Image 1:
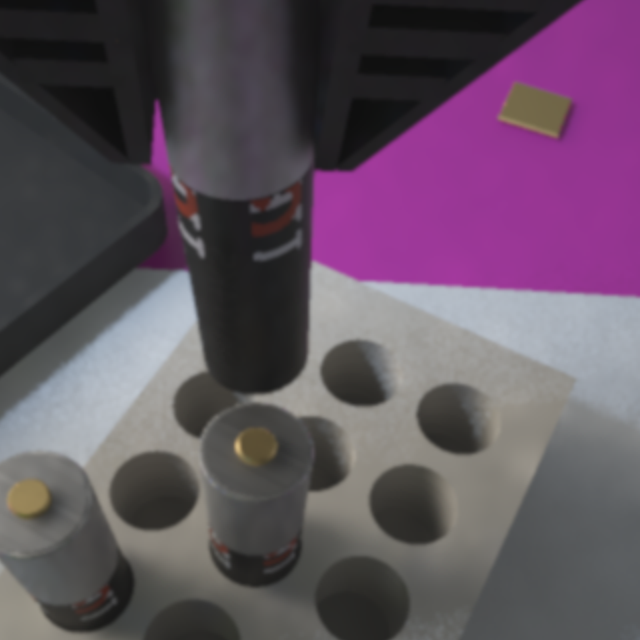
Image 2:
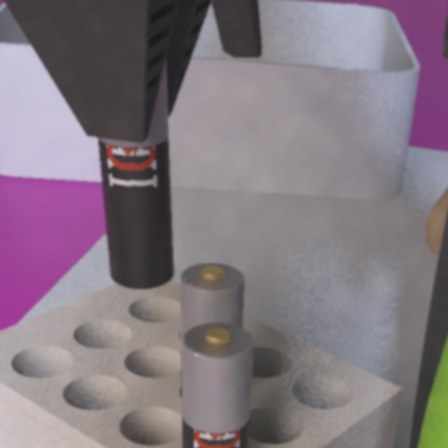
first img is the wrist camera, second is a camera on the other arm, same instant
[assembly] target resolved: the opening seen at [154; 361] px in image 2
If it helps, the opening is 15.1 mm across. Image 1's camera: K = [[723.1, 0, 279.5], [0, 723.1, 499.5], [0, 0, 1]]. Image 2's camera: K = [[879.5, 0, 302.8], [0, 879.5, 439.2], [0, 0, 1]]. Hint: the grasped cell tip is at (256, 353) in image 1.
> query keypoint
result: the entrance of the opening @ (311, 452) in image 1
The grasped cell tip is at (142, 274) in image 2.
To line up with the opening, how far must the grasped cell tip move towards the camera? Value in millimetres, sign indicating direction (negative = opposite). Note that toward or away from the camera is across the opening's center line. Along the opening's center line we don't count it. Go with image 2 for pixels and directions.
-9.5
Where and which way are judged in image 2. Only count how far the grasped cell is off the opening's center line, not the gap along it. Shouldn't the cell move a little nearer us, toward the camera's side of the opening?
No
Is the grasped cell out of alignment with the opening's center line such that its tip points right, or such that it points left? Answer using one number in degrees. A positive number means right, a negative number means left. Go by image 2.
1.5
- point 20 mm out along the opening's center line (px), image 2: (152, 291)
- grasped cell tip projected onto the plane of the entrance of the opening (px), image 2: (146, 382)
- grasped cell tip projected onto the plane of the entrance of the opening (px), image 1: (255, 456)
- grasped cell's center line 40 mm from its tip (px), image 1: (235, 65)
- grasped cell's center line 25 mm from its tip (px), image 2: (135, 167)
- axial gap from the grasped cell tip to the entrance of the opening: 29.0 mm
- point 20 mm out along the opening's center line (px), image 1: (321, 387)
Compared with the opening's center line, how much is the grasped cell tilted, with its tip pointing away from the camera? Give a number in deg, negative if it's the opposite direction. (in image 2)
2.5
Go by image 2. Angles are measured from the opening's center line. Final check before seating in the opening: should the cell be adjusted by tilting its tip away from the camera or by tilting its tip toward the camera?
It should be adjusted by tilting its tip 2.5° toward the camera.
